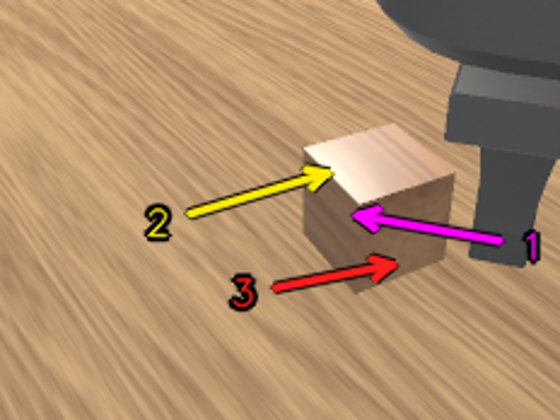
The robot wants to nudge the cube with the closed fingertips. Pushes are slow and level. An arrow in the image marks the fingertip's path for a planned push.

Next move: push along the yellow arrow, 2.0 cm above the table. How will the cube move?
It slides, and turns clockwise by about 30° (seen from above).
